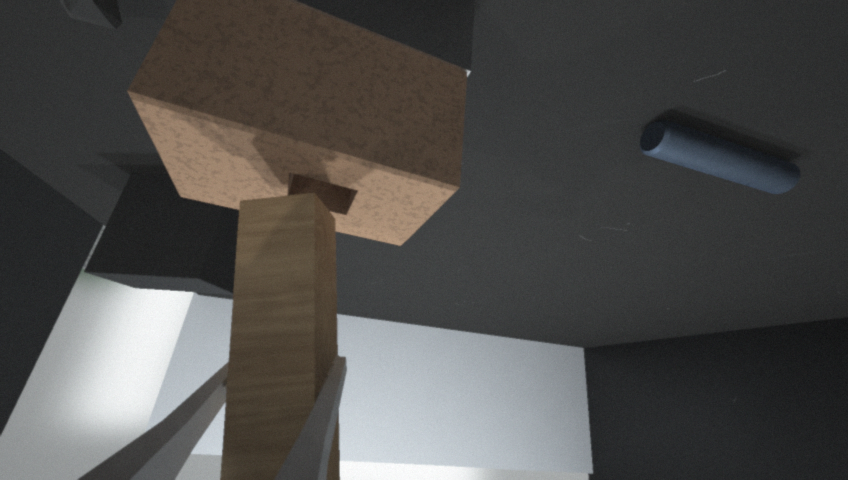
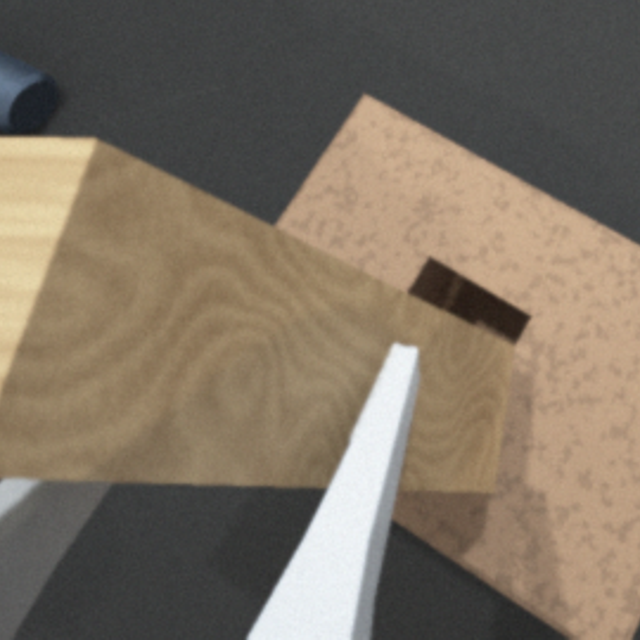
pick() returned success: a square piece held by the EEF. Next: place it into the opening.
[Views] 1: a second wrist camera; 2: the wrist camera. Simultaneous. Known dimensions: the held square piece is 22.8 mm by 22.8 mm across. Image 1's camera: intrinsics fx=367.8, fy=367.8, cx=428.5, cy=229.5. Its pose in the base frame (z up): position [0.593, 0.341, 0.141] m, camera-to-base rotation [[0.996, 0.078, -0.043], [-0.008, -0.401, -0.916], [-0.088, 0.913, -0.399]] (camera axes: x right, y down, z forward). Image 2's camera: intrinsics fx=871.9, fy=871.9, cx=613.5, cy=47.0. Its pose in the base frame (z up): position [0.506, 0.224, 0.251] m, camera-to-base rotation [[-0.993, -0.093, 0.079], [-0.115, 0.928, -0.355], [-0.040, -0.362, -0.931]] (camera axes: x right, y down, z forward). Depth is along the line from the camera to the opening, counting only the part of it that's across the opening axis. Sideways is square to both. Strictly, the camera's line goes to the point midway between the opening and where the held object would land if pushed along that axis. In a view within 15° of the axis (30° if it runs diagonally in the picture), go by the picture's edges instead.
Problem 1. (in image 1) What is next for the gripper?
Swing the square piece's tail end 12 degrees left, pivoting on its tip. Turn it 24 degrees clockwise, as seen from its tail end. Shift the square piece 8 mm right and 9 mm farther from the camera. Then slide it straight in.
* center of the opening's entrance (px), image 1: [320, 196]
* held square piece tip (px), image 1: [291, 210]
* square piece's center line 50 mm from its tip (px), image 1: [288, 369]
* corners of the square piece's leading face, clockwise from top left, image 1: [239, 200], [314, 192], [335, 218], [272, 225]
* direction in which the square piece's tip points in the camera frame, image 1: [-0.10, -0.94, 0.32]
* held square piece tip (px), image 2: [442, 411]
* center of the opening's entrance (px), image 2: [447, 341]
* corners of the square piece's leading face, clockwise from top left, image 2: [395, 337], [514, 346], [494, 492], [367, 477]
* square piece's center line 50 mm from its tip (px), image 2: [284, 373]
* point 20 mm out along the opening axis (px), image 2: [421, 336]
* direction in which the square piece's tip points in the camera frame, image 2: [0.21, 0.45, 0.87]
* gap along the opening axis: 12 mm
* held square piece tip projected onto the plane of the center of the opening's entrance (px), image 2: [456, 409]
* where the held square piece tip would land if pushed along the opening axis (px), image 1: [300, 179]
